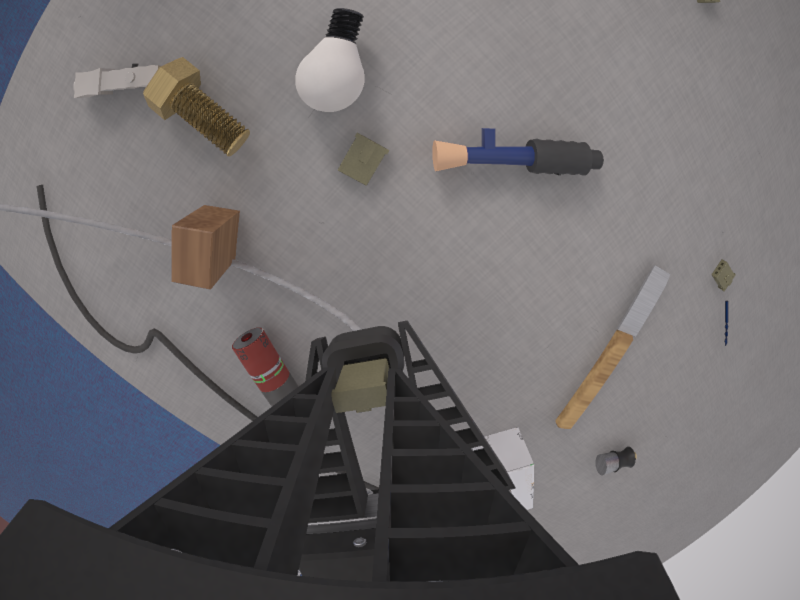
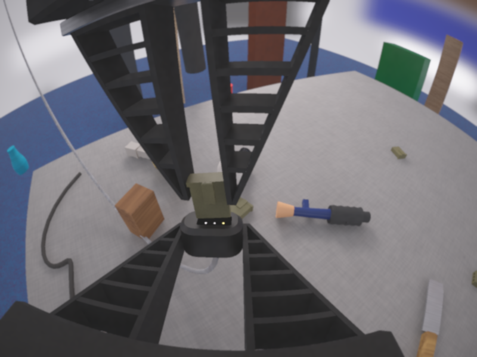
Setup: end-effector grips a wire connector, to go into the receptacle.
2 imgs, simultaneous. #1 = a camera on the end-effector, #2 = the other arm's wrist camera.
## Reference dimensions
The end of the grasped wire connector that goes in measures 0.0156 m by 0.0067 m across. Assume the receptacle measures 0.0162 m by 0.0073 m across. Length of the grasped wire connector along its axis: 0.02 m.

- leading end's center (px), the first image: [366, 370]
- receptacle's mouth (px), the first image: [367, 366]
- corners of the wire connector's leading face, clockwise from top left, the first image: [342, 365], [386, 358], [390, 375], [347, 382]
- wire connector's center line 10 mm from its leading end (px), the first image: [363, 384]
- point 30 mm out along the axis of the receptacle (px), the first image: [360, 400]
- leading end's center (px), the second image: [213, 213]
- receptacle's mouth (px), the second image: [214, 220]
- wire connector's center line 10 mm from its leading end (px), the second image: [211, 196]
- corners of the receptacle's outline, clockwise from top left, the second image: [198, 215], [231, 216], [231, 225], [196, 224]
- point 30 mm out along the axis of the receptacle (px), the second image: [210, 159]
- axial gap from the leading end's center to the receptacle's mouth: 4.0 mm
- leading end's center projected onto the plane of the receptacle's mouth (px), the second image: [214, 220]
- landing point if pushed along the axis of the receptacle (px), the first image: [367, 366]
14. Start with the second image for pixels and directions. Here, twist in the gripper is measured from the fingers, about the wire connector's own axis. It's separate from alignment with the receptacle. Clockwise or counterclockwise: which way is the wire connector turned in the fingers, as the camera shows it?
counterclockwise
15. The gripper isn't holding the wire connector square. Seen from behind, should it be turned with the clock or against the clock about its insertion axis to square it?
It should be turned with the clock.
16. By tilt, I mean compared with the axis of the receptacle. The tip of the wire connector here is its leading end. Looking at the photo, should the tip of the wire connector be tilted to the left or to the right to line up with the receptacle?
To the left.
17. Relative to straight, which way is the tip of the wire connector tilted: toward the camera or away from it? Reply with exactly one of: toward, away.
away
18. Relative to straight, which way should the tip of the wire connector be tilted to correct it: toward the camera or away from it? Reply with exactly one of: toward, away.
toward
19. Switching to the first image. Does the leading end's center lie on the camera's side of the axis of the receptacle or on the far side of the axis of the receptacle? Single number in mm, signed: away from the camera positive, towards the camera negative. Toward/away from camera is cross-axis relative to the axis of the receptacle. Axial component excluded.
0.0
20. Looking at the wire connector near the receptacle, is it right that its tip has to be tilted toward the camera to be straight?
No
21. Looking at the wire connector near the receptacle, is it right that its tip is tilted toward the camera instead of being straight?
Yes
